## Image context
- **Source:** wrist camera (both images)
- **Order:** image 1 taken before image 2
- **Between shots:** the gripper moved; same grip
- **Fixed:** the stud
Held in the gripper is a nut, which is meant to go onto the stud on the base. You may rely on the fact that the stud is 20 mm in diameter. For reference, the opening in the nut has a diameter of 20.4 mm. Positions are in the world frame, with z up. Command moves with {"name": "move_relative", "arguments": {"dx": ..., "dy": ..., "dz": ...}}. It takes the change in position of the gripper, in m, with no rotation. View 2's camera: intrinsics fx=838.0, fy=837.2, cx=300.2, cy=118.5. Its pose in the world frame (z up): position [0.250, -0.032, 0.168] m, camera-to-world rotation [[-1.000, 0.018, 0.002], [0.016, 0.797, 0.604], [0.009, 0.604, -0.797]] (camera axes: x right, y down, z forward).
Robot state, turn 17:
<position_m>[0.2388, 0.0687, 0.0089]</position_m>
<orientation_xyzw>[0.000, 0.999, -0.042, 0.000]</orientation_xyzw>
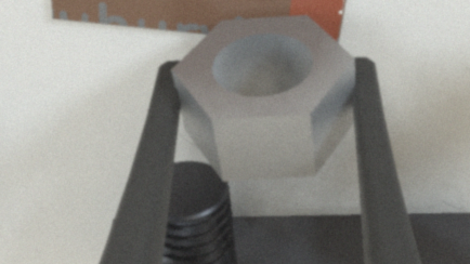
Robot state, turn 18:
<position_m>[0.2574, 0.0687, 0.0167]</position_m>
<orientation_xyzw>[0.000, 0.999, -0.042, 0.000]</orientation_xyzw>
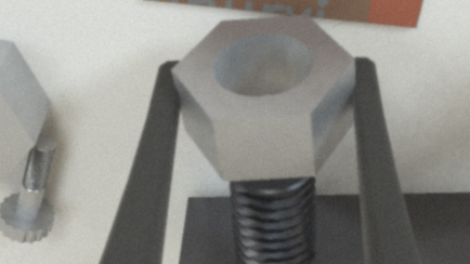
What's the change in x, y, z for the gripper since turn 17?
[0.0186, 0.0000, 0.0078]
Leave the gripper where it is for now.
{"name": "move_relative", "arguments": {"dx": 0.0000, "dy": 0.0000, "dz": 0.0000}}
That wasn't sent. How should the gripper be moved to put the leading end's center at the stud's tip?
{"name": "move_relative", "arguments": {"dx": 0.0002, "dy": 0.0104, "dz": 0.0000}}
